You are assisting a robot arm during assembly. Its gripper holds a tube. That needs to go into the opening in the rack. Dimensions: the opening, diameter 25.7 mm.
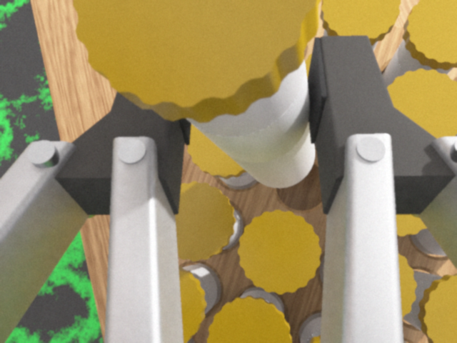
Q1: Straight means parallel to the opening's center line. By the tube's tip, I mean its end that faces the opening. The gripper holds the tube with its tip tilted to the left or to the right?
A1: The tip is tilted to the right.
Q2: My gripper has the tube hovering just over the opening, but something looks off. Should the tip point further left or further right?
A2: Further left.
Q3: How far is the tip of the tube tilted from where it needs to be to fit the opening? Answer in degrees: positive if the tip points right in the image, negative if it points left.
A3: +6°
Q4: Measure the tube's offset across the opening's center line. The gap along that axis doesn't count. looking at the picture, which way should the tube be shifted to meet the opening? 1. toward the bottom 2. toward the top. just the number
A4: 1
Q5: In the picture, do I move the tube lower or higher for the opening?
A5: Move it lower in the picture.
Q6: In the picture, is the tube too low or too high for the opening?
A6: It's too high in the picture.
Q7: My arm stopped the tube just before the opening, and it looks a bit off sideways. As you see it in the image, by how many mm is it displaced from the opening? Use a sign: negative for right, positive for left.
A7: +10 mm
